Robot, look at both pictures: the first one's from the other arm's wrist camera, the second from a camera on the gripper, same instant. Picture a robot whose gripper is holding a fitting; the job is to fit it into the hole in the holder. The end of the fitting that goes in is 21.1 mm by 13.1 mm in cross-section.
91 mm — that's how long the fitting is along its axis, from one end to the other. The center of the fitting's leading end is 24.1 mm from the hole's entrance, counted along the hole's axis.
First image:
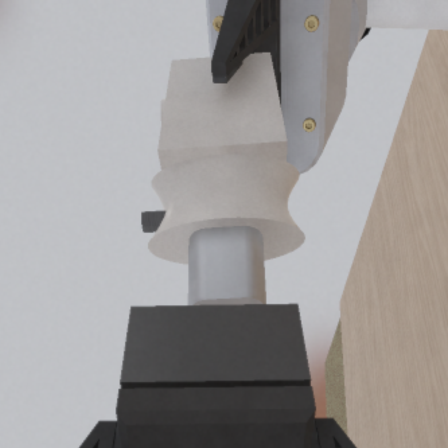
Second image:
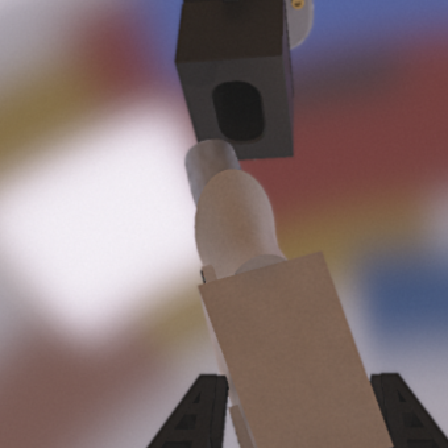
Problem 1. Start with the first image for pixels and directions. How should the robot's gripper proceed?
Swing the fitting's tail end 18.3 degrees further from the camera, pivoting on its tip. Roll it 3.9 degrees anticlockwise, as seen from its tail end. Move the fitting 3.4 mm to the left and 6.0 mm nearer to the camera. Then guide it straight in.
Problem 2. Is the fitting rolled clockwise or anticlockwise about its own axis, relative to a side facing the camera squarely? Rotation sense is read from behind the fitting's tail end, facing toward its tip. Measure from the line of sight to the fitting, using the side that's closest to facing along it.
clockwise
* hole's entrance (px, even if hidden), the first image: (214, 353)
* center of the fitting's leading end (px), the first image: (227, 312)
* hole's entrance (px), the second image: (238, 114)
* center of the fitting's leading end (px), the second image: (211, 170)
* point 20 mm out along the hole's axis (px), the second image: (236, 166)
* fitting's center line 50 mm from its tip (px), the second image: (267, 323)
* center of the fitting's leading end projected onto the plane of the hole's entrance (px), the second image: (216, 106)
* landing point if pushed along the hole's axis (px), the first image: (229, 372)
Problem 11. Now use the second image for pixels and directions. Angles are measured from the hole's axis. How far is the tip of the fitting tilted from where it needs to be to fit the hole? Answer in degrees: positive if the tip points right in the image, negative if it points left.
-17.8°
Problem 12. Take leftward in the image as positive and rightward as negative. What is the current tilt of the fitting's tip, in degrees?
17.8°
